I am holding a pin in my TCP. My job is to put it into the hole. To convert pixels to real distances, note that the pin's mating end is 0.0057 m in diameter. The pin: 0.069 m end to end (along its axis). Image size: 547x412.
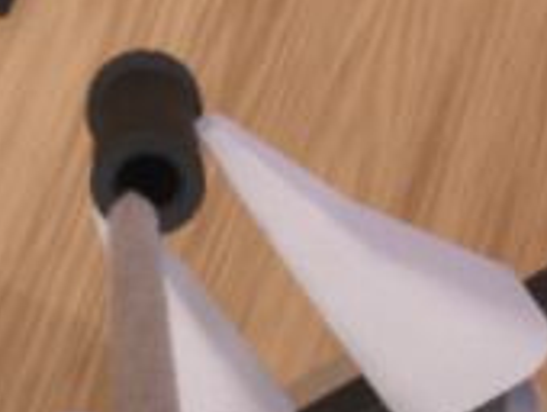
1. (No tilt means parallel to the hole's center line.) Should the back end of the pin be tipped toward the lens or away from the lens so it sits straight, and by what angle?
Away from the lens, 5°

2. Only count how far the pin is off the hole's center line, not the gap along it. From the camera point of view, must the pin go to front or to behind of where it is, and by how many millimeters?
To behind, 0.9 mm

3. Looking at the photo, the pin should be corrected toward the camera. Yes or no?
No

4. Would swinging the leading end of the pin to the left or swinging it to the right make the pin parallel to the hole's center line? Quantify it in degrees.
1 degree right

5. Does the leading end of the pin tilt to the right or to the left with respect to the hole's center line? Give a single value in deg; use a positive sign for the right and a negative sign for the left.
-1

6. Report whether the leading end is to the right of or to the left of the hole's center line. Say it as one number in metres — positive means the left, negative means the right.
0.0022
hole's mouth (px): [148, 186]
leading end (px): [130, 193]
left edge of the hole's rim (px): [117, 187]
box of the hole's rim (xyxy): [117, 157, 179, 214]
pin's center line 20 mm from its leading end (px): [135, 260]
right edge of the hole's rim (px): [179, 185]
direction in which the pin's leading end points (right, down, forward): [-0.05, -0.18, 0.98]
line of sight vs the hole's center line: 25 degrees
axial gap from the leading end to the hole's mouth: 0.0040 m
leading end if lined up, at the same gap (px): [148, 199]
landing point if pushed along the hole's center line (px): [130, 180]
